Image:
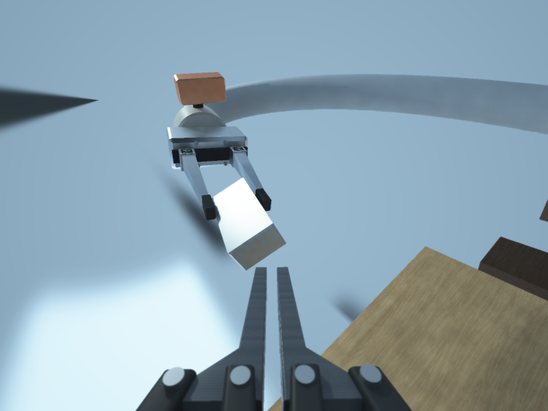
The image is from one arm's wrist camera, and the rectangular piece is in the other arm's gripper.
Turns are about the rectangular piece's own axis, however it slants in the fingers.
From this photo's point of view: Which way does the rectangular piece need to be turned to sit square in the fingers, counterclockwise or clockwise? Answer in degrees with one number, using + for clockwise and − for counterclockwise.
32
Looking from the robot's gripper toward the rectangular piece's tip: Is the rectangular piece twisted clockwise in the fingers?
yes
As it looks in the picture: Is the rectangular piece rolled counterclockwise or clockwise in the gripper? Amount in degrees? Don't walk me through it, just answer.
counterclockwise, 32°
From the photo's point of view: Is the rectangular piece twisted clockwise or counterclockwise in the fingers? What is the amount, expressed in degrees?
counterclockwise, 32°
